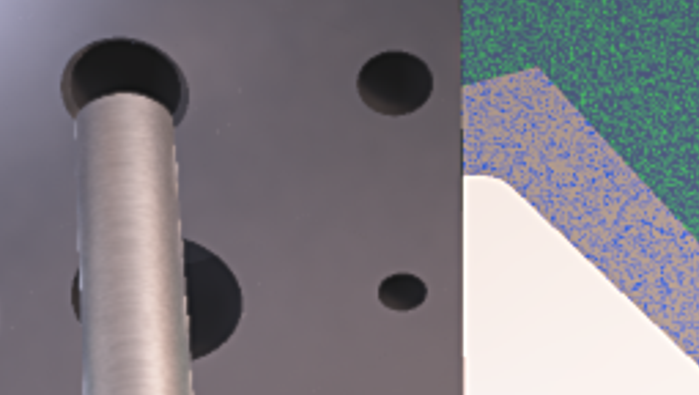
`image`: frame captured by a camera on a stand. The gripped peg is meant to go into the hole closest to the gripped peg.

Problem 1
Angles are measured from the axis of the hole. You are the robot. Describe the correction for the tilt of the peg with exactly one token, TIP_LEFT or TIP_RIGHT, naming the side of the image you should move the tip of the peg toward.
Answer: TIP_RIGHT
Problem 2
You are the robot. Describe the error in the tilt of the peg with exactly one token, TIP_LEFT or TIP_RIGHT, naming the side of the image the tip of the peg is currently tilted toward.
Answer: TIP_LEFT
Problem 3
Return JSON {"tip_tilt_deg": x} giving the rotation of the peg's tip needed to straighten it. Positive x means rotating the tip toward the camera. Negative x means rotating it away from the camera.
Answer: {"tip_tilt_deg": -15}
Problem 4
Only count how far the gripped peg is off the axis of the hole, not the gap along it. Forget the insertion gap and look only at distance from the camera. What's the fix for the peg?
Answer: Move it toward the camera.
